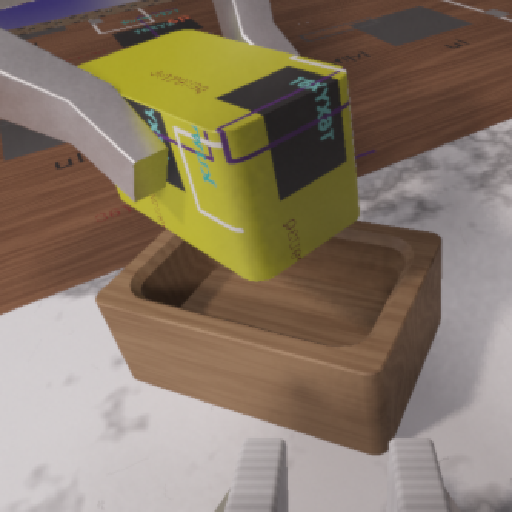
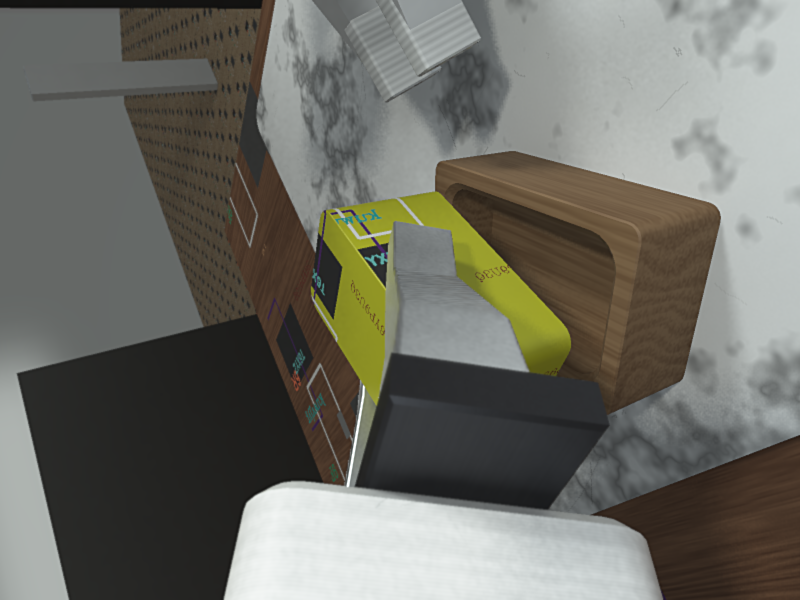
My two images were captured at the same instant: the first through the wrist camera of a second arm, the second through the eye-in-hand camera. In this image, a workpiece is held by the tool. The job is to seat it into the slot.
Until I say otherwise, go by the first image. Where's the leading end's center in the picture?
(233, 203)
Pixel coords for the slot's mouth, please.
(270, 266)
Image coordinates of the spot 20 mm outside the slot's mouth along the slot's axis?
(254, 194)
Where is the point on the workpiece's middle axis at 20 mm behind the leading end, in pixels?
(212, 120)
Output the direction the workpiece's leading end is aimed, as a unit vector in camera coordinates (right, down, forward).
[0.10, 0.77, 0.63]
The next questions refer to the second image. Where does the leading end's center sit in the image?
(478, 300)
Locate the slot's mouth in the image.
(511, 276)
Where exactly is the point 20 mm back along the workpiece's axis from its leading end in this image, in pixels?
(407, 321)
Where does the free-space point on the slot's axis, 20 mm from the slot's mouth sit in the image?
(449, 293)
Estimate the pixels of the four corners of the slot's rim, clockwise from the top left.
(447, 185), (612, 247), (590, 386), (443, 295)
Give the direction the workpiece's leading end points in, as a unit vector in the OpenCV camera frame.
[0.85, -0.23, 0.48]
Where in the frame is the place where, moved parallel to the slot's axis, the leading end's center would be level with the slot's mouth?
(529, 286)
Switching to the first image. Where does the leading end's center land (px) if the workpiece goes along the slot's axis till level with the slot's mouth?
(247, 260)
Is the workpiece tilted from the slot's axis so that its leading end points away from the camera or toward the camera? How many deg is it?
0°
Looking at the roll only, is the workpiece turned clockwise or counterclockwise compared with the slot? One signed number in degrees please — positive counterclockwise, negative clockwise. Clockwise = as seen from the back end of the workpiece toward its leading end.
-21
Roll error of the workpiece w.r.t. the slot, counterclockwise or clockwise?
Clockwise
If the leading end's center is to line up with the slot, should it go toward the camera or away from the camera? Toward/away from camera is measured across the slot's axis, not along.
Toward
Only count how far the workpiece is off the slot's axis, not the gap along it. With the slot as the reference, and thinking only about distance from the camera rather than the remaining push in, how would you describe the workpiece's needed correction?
Closer to the camera
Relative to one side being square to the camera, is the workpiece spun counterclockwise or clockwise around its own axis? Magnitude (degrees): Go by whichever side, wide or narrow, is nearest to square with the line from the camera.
30° counterclockwise
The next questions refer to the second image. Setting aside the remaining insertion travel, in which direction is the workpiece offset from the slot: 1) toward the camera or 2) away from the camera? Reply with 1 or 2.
1
